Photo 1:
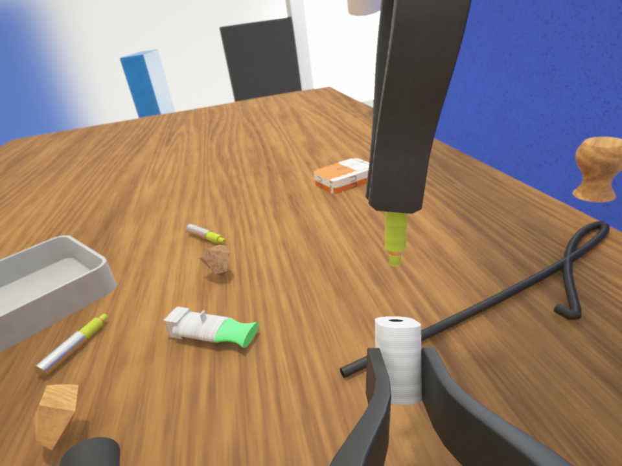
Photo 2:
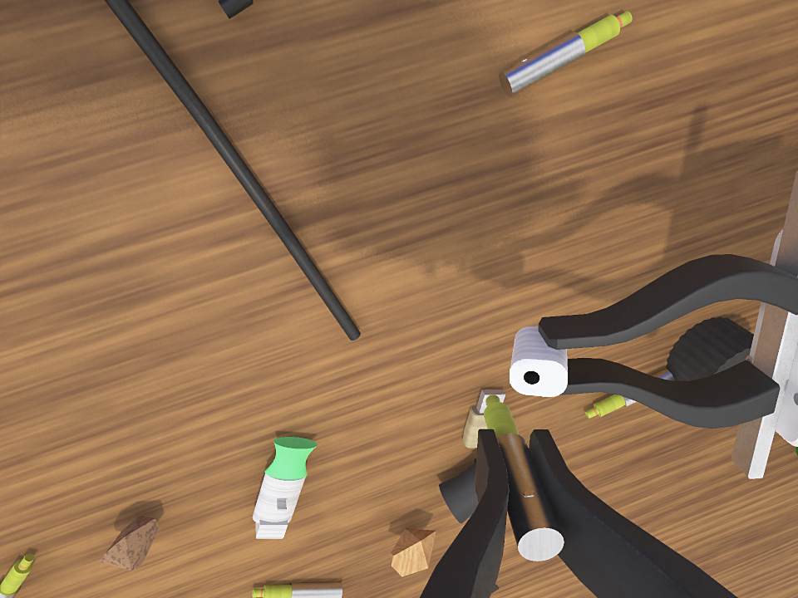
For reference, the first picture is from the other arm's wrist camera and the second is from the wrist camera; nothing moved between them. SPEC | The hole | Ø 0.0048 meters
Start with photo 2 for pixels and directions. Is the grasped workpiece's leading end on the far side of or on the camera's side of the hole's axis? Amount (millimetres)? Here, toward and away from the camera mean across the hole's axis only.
Camera's side, 1.3 mm
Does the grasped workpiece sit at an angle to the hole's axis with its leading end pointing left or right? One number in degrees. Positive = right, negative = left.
-17.2
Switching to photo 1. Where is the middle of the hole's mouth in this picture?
[395, 320]
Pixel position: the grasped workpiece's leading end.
[394, 264]
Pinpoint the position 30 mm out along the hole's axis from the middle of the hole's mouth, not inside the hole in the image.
[394, 233]
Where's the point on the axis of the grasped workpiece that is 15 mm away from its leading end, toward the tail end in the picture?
[396, 225]
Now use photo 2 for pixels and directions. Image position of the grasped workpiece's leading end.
[492, 400]
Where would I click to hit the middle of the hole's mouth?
[531, 377]
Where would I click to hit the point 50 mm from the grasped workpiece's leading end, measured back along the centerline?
[538, 537]
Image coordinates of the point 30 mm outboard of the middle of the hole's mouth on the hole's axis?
[527, 434]
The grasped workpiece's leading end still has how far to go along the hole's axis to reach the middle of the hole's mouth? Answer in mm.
18.6 mm
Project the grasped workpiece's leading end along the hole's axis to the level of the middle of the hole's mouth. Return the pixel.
[498, 368]
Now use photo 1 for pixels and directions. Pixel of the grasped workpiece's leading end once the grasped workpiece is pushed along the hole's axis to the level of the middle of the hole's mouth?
[395, 314]
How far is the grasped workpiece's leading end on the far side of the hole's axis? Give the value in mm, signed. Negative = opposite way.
10.9
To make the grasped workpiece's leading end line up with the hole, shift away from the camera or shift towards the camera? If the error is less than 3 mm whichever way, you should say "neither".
Towards
